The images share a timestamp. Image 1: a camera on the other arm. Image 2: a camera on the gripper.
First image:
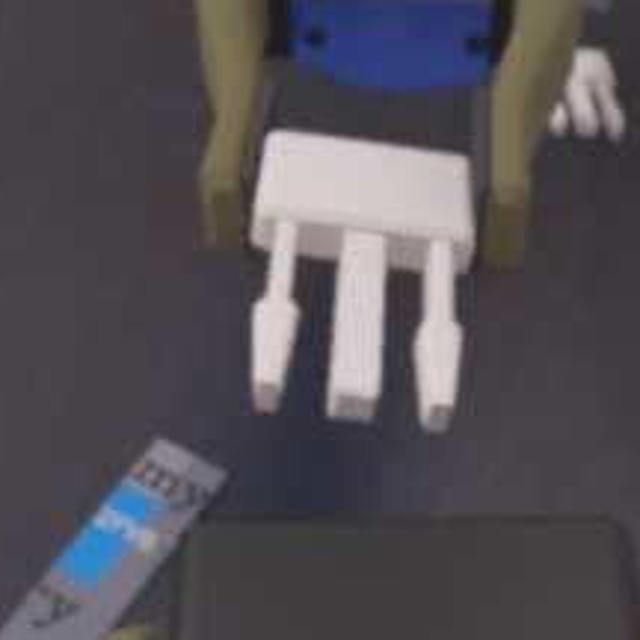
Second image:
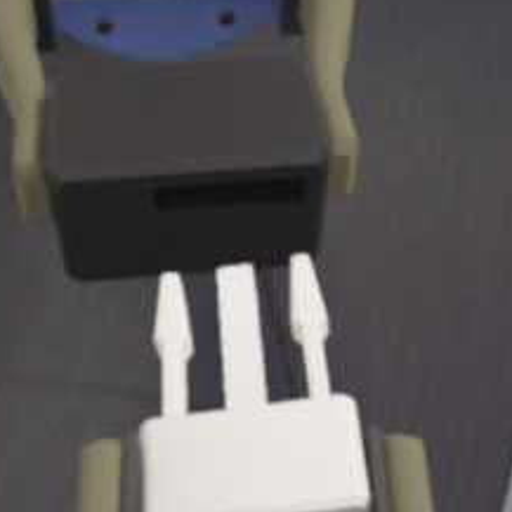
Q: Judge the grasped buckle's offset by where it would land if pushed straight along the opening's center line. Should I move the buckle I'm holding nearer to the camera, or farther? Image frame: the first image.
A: I should move it farther.

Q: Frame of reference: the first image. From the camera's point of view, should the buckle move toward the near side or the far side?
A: Toward the far side.

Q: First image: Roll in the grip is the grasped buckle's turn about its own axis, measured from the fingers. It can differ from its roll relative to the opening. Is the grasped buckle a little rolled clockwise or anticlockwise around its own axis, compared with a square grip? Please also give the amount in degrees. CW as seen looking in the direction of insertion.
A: anticlockwise, 9°

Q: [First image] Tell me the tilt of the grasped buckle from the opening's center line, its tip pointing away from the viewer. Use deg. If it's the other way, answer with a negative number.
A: 2

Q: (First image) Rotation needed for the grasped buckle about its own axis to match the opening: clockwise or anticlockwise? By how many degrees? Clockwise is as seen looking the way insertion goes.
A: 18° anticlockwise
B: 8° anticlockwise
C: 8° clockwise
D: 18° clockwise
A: C

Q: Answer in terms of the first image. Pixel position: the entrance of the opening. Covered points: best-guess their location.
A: (342, 551)

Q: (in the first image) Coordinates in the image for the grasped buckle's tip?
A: (352, 406)

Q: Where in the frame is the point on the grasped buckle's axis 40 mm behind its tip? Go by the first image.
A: (366, 188)

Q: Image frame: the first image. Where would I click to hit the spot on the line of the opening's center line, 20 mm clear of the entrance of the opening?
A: (342, 414)

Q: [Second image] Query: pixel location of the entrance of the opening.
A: (230, 195)

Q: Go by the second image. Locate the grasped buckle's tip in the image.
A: (236, 276)

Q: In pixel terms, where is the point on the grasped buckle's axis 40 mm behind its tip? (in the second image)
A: (254, 491)

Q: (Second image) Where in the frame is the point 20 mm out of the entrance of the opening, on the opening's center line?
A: (243, 281)

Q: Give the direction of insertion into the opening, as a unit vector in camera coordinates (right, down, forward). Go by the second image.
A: [-0.09, -0.72, 0.69]

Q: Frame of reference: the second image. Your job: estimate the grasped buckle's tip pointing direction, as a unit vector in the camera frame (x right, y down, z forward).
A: [-0.04, -0.69, 0.72]

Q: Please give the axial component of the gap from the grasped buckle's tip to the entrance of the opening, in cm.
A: 2.01 cm

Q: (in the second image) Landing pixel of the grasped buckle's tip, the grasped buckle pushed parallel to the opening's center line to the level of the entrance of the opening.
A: (223, 190)

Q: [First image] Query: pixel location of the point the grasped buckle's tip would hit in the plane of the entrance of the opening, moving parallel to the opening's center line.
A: (353, 544)

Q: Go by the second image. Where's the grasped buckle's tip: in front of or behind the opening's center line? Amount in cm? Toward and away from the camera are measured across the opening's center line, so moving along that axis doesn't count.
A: in front, 0.16 cm

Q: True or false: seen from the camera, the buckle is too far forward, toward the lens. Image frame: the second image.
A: True

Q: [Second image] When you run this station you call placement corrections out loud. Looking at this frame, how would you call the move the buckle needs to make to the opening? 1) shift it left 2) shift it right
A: 2

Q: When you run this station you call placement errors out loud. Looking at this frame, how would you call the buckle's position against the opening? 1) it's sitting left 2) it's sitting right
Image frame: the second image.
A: 1
